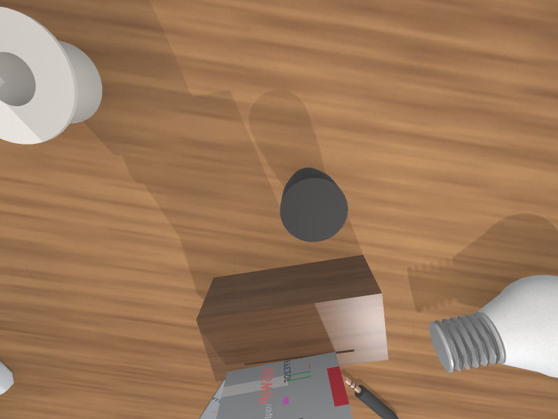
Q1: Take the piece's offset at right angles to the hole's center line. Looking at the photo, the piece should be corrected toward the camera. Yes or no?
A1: Yes

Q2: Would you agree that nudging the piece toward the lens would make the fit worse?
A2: No

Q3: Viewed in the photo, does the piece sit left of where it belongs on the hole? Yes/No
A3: Yes

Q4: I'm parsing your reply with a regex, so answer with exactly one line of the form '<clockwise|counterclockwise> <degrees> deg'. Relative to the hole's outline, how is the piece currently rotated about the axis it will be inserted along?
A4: counterclockwise 2 deg

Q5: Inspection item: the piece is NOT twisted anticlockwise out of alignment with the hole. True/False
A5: False

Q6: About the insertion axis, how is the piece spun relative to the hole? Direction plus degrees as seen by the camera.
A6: CCW 2°

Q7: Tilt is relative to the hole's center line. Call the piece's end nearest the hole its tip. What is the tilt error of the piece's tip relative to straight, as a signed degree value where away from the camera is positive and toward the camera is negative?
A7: +8°
